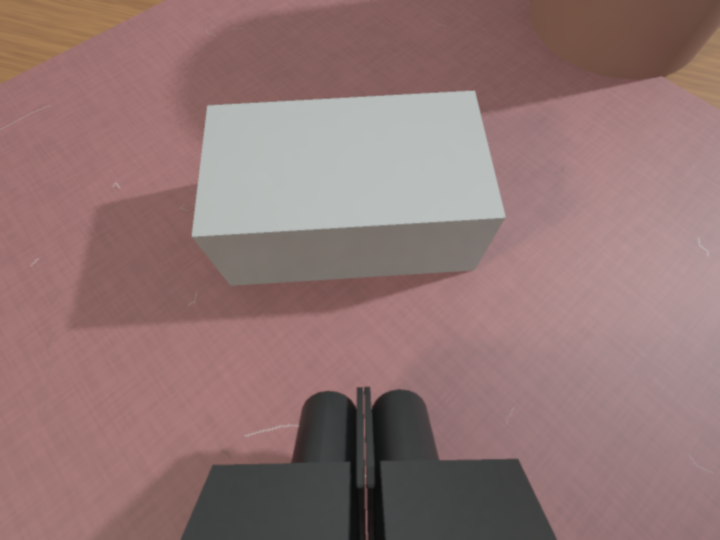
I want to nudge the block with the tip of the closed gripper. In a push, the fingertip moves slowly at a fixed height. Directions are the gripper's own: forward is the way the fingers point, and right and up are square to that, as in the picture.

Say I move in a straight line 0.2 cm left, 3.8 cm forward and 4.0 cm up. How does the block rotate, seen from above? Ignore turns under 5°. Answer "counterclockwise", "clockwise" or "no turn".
no turn
